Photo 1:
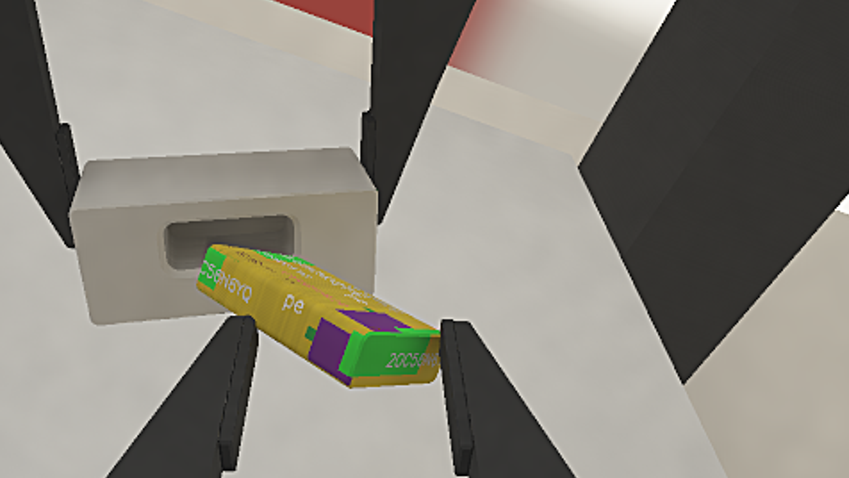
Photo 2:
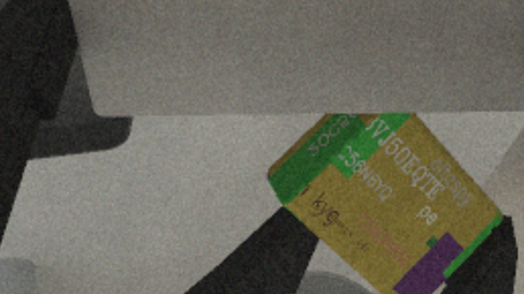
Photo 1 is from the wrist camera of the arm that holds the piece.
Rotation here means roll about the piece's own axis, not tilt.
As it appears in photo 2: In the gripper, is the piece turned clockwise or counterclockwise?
counterclockwise

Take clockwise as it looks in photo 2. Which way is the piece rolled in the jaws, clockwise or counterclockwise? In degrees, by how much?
counterclockwise, 27°

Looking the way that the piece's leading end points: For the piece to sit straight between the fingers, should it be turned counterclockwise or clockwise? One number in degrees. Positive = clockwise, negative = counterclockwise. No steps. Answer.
-27
